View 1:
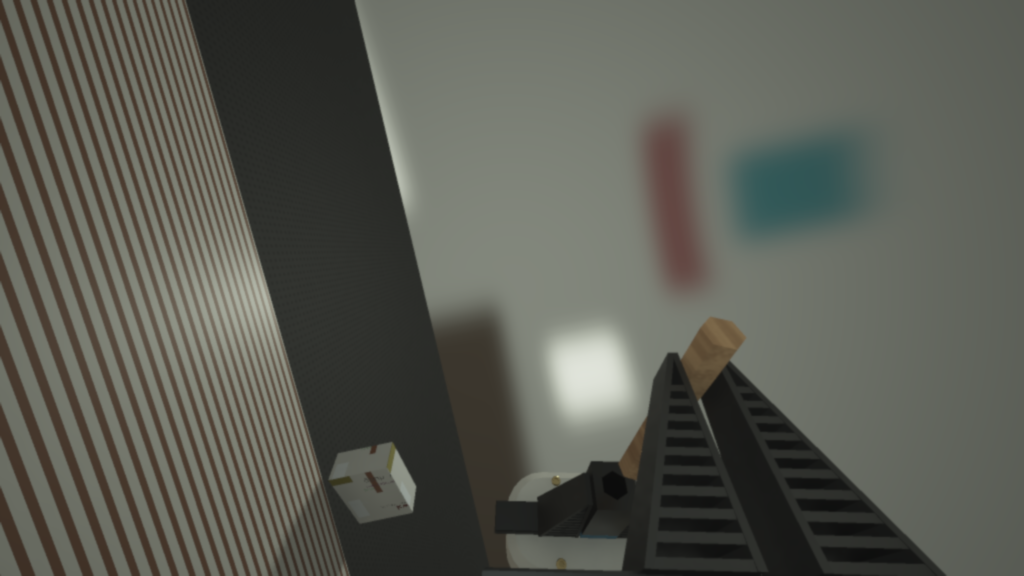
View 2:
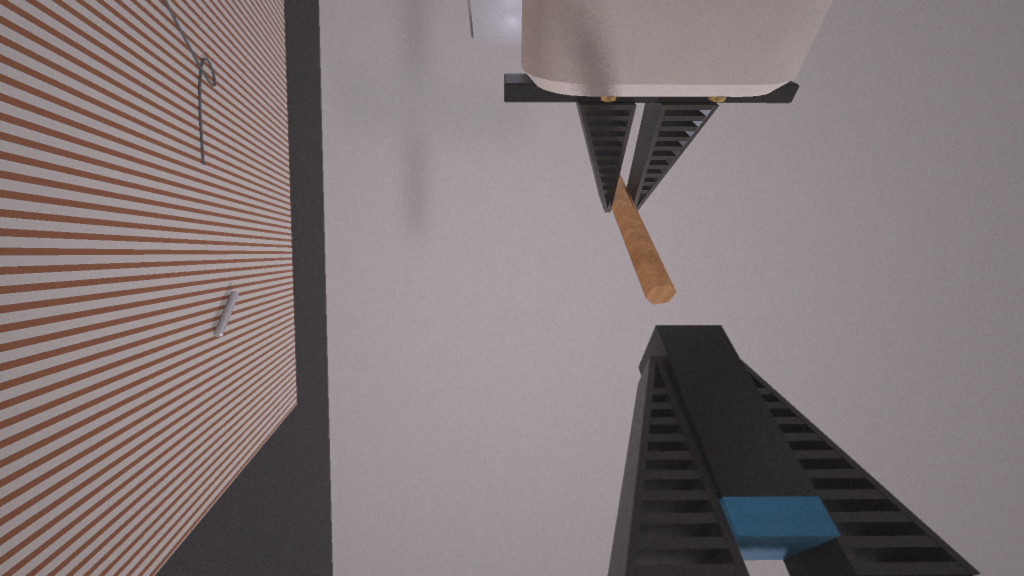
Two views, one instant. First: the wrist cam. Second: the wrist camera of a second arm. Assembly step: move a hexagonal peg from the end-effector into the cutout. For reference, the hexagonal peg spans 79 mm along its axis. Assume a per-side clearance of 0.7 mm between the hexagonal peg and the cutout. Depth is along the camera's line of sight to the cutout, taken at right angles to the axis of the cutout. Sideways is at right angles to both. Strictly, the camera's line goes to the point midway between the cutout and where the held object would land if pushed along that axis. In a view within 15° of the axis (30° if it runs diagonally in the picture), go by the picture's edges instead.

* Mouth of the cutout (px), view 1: (614, 484)
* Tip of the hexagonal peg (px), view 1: (631, 467)
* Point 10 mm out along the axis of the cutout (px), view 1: (620, 476)
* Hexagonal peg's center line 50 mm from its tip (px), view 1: (677, 399)
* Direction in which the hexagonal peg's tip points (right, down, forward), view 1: [-0.02, 0.71, 0.70]
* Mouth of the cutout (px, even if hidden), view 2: (677, 347)
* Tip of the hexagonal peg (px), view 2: (660, 294)
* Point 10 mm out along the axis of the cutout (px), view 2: (665, 320)
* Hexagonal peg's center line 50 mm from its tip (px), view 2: (624, 210)
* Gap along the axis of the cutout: 20.3 mm
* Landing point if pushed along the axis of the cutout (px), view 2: (683, 346)
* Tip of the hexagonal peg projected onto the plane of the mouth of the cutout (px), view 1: (618, 485)
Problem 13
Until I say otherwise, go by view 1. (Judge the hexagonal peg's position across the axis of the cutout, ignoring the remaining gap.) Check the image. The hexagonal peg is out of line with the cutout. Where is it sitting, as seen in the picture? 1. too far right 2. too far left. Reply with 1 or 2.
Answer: 1
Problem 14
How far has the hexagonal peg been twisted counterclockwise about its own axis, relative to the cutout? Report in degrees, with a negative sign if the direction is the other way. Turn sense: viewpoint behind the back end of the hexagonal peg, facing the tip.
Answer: 14
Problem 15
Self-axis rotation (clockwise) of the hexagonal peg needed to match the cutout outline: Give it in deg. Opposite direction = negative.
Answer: 14
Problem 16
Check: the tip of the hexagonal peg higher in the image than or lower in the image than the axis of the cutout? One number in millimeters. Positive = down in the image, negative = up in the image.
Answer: 0.4
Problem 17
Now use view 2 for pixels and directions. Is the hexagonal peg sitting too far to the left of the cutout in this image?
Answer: No
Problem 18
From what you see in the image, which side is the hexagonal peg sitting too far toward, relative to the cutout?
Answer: The right
